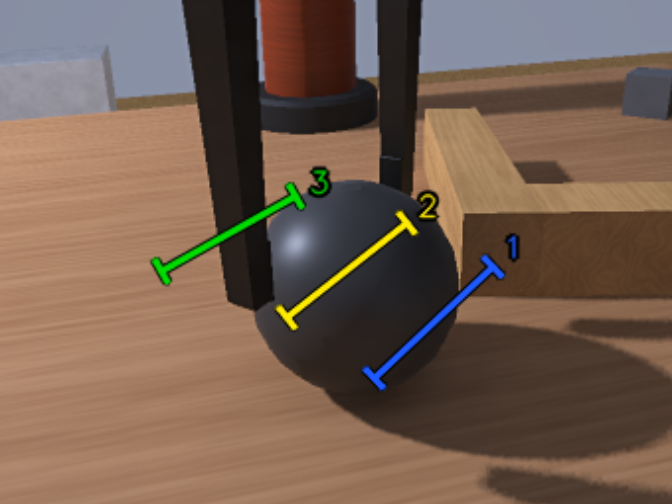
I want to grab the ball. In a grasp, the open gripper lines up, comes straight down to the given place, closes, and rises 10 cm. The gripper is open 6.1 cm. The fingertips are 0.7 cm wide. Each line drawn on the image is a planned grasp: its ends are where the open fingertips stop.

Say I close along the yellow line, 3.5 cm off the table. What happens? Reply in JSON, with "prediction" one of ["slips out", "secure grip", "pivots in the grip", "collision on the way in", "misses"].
{"prediction": "secure grip"}
